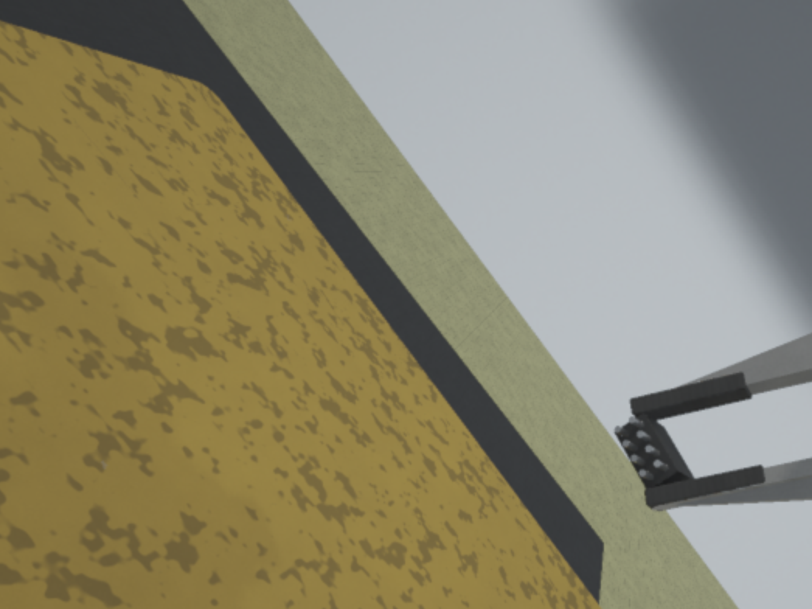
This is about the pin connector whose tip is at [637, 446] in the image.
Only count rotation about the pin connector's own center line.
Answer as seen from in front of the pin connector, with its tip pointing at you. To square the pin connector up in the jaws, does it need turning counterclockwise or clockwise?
clockwise
